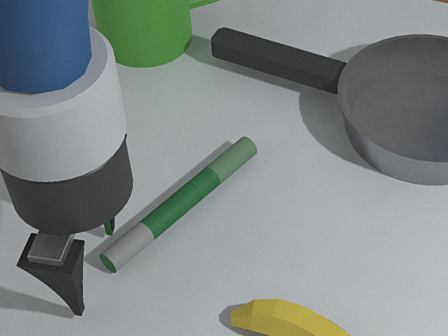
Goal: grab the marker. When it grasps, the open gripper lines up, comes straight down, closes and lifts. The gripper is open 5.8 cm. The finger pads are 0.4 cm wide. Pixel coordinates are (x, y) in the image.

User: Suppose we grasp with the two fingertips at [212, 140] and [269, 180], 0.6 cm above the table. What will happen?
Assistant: It's held firmly, and lifts cleanly.
